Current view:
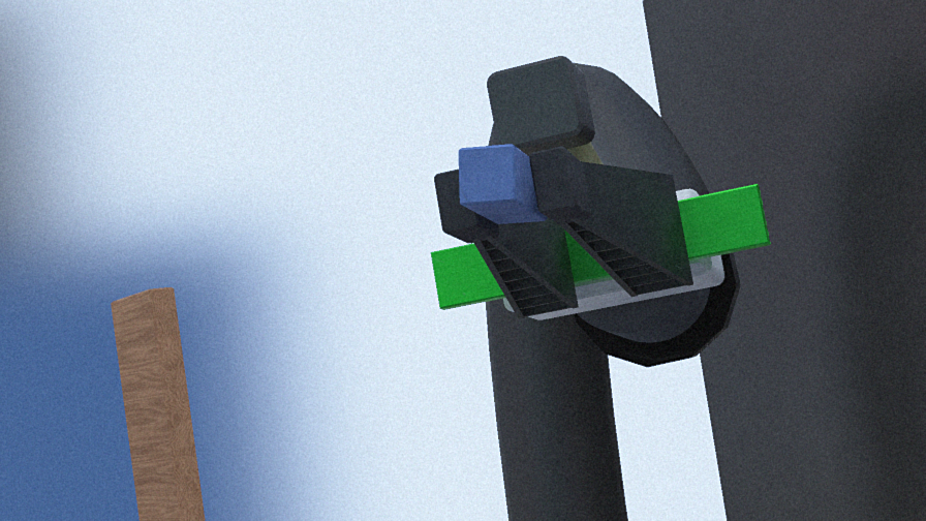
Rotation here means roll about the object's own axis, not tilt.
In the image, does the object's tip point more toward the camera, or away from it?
Toward
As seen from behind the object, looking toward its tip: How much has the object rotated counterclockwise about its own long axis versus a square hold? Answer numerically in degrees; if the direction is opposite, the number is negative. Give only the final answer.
+8
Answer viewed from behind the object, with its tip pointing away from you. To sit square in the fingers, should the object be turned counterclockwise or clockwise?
Clockwise
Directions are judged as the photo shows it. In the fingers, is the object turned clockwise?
Yes
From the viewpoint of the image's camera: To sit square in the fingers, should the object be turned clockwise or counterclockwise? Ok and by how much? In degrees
Counterclockwise, 8 degrees
